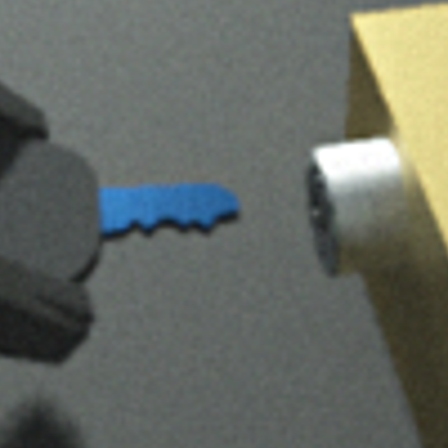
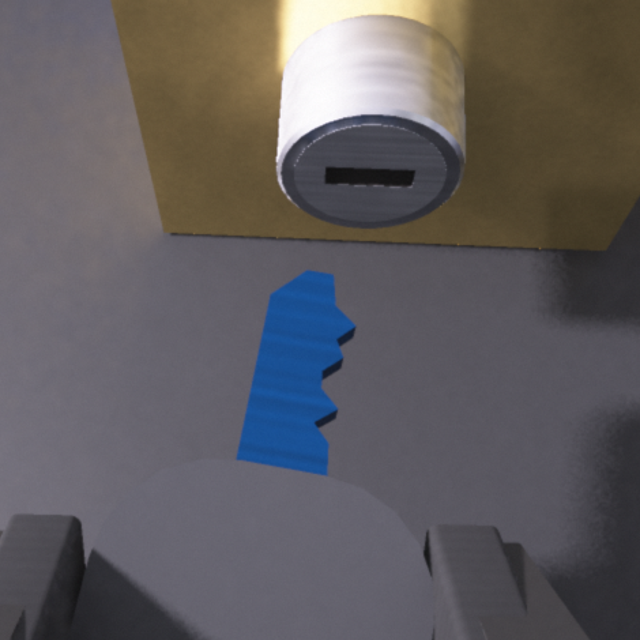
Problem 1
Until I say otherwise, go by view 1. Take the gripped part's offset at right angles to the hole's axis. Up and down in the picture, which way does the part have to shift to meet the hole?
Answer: Down
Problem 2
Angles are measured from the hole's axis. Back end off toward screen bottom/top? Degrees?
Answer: Toward screen top, 5°
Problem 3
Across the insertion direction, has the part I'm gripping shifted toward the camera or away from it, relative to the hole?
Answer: It has shifted away from the camera.
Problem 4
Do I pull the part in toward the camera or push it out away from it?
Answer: Pull it in toward the camera, 3 mm.
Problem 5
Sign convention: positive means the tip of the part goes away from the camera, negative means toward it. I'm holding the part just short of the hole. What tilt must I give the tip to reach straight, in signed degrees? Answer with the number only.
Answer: 5
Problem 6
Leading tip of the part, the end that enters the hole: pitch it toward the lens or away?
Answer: Away
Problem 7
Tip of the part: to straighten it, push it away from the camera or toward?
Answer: Away
